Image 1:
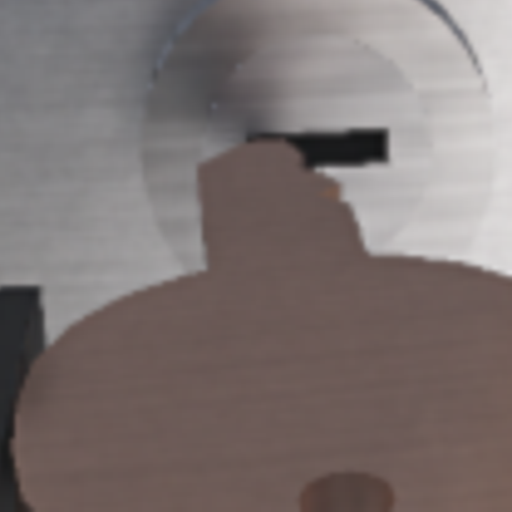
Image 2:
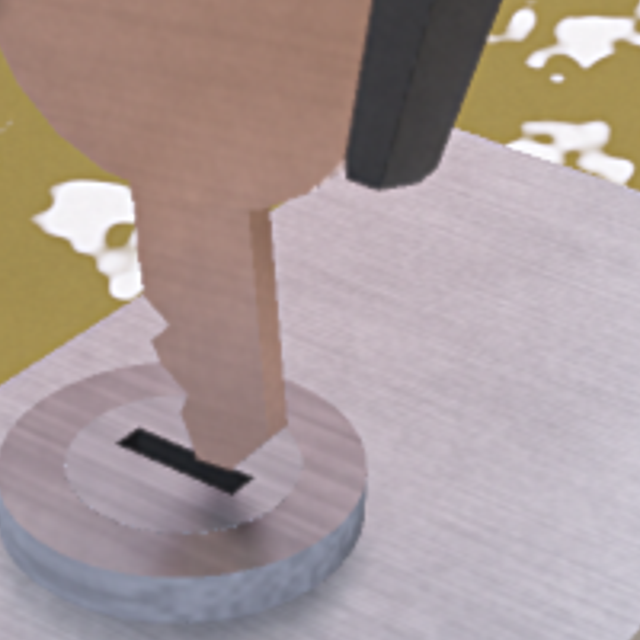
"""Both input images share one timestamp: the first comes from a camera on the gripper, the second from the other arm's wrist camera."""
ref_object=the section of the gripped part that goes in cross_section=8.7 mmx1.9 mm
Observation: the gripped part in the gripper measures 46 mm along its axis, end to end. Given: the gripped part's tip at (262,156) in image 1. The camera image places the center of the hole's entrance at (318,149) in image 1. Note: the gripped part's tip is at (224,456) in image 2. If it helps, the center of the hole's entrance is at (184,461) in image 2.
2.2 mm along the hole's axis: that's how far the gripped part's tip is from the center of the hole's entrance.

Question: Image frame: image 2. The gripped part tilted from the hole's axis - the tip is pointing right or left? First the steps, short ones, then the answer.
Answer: Tip at (224,456)
20 mm back along its center line: (195,159)
If it were straight, that would be at (232,169)
The difference has a component of 37.4 px left
At about 17.73 px/mm, that's 37.4 / 17.73 = 2.1 mm
Its tail end leans asin(2.1 / 20) = 6° that way, so its tip points right
So: Right
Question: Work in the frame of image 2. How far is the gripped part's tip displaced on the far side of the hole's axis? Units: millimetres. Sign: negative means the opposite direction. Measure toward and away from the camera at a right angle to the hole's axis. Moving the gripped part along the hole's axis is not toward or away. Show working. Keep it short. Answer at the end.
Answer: Image 2: tip at (224,456), hole at (184,461)
Image 1: tip at (262,156), hole at (318,149)
Let g be the gap along the axis, d the offset away from image 2's camera, and s the offset to the right in image 2
s ≈ 2.4 mm
In image 2 it looks 0.3 mm out along the axis: 0.81 g + 0.59 d - 0.01 s = 0.3
In image 1 it looks -3.5 mm across the axis (right is positive): 0.66 d - 0.75 s = -3.5
Solving: g = 2.3 mm, d = -2.6 mm
So: -2.6
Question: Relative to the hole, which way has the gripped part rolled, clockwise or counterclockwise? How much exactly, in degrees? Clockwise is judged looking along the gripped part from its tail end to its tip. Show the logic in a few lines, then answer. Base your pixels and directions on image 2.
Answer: Across its tip, its midline runs from (207,451) to (241,462)
Matched to the hole, that would run from (207,451) to (241,461)
So it's rolled about 1° clockwise
So: 1° clockwise
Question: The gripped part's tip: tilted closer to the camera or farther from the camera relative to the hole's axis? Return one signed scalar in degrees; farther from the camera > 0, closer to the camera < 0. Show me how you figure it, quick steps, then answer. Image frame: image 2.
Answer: If it were straight, the gripped part would be seen about 54° from end-on
It's seen about 58° from end-on
Its tail end leans 58 - 54 = 4° farther from the camera, so its tip points closer to the camera
So: -4
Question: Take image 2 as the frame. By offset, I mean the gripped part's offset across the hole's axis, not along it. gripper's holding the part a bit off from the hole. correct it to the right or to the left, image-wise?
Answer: to the left
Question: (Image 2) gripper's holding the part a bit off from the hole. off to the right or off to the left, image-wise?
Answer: to the right
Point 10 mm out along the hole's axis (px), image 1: (316,216)
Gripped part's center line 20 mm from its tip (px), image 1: (296,303)
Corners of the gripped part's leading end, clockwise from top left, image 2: (197,458), (217,444), (250,454), (231,469)
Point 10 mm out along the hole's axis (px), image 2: (187,326)
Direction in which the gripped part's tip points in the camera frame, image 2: [0.01, 0.90, 0.43]
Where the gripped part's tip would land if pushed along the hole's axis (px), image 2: (223,485)
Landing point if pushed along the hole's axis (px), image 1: (264,142)
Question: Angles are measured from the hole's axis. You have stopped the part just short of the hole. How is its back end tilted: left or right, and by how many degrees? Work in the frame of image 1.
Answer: Right, 7°
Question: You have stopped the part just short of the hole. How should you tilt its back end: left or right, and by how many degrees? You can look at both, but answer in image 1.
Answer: Left, 7°
